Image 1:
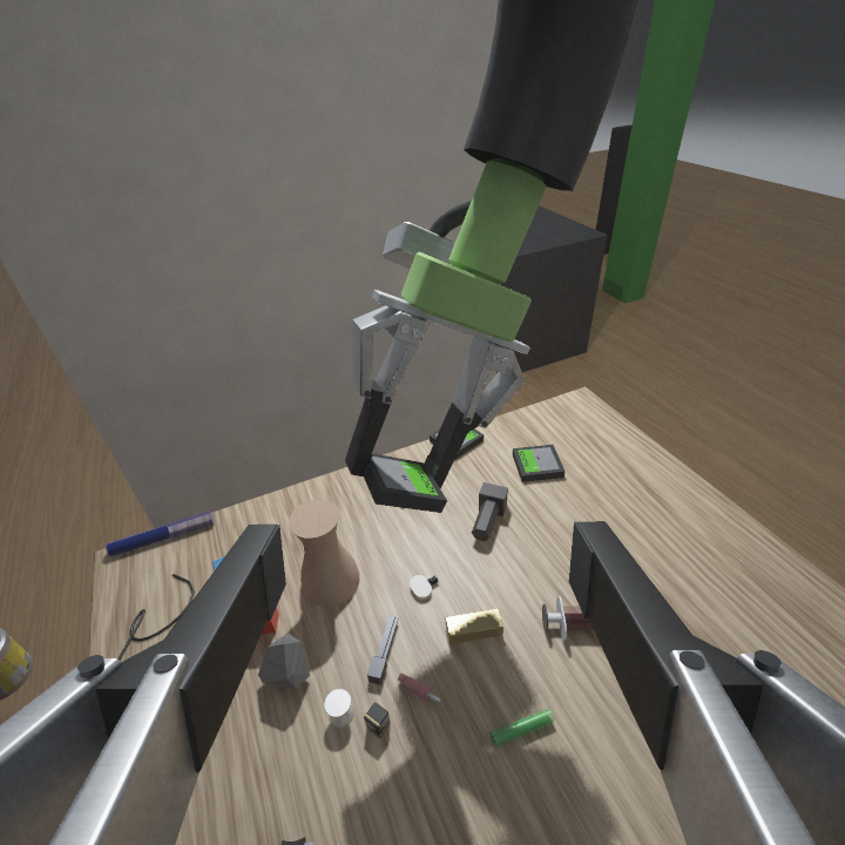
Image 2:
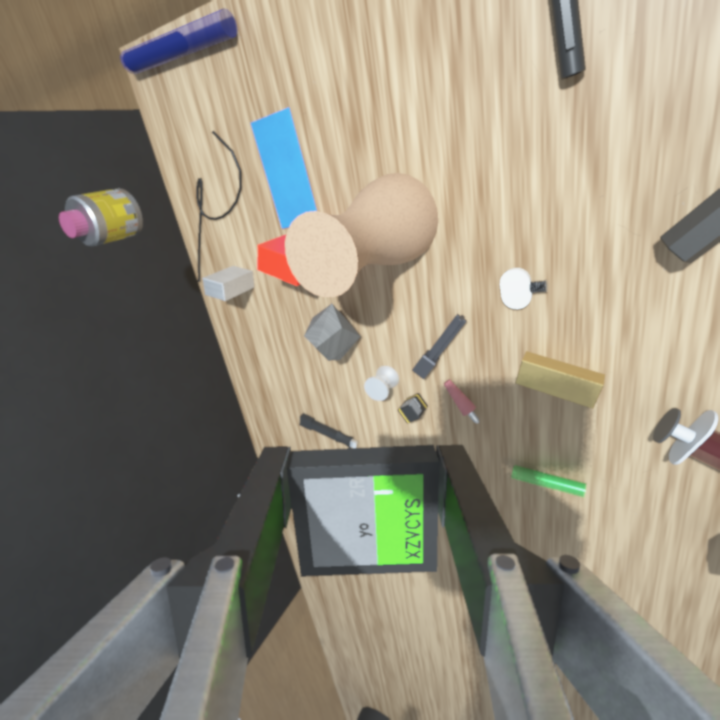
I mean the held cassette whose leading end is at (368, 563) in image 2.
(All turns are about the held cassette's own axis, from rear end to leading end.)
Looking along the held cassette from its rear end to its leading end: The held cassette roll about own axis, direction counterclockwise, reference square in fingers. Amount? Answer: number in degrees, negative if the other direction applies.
0
